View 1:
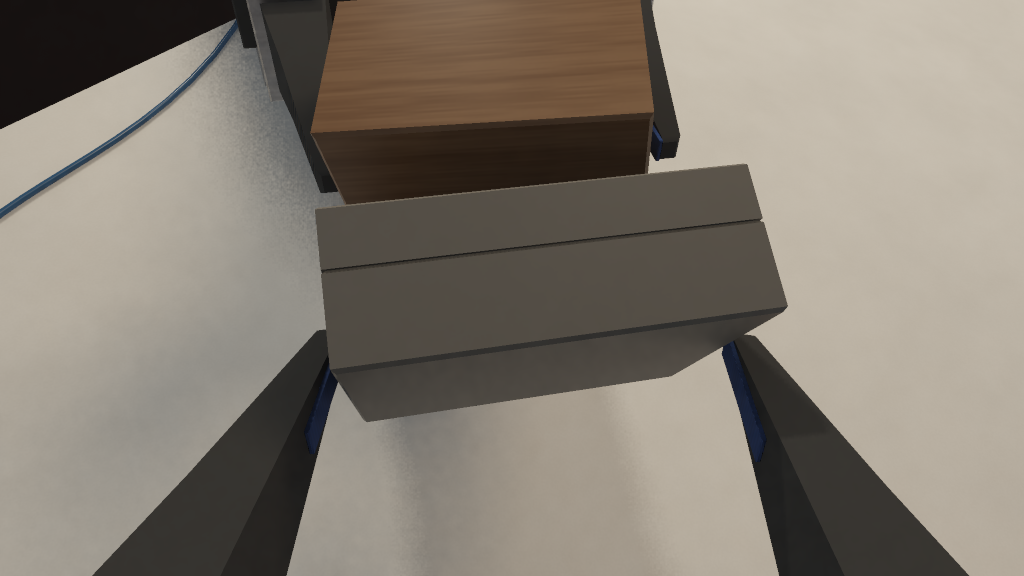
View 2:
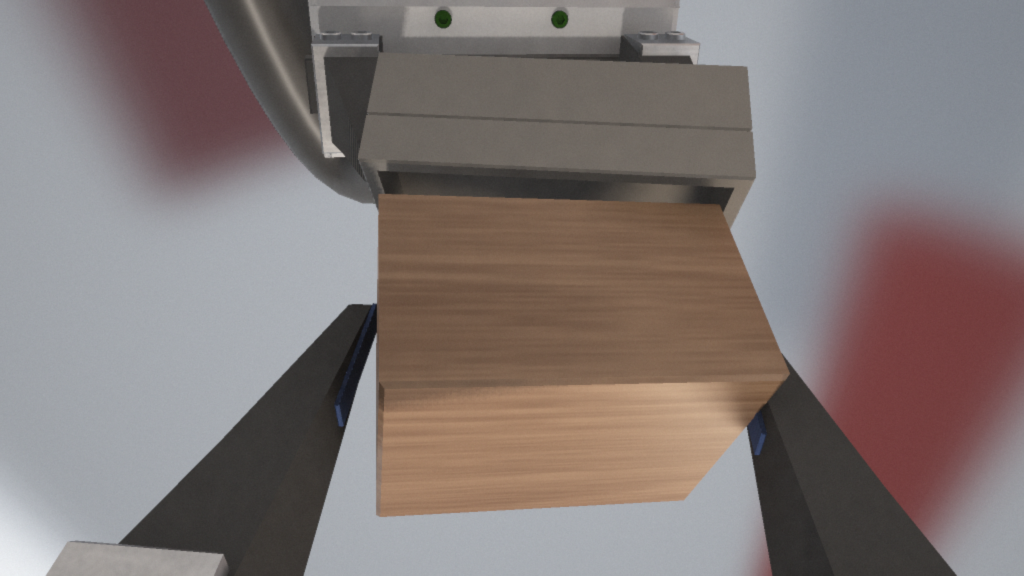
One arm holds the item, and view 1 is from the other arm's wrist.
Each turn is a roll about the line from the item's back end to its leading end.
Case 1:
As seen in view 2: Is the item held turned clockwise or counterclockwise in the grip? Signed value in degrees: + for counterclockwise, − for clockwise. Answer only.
-10
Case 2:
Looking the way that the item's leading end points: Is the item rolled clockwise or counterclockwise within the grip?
clockwise
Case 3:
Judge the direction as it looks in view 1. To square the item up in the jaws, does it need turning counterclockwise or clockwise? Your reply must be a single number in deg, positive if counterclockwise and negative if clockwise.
-10
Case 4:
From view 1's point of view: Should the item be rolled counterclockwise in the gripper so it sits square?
no
